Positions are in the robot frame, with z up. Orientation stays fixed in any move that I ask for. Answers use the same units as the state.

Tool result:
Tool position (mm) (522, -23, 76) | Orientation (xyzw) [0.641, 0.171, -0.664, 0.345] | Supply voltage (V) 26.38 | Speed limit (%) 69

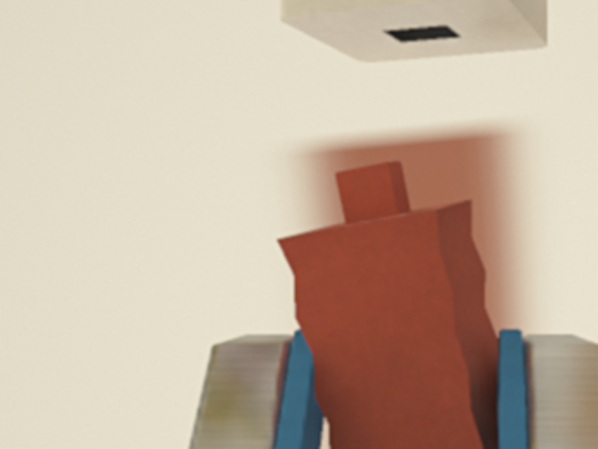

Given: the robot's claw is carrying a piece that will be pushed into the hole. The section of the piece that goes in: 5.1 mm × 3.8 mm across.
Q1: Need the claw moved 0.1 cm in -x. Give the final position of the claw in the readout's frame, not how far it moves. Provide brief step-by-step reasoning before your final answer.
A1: Now at (522, -23, 76)
Move by (-1, 0, 0)
x: 522 - 1 = 521
y: -23 + 0 = -23
z: 76 + 0 = 76
=> (521, -23, 76)
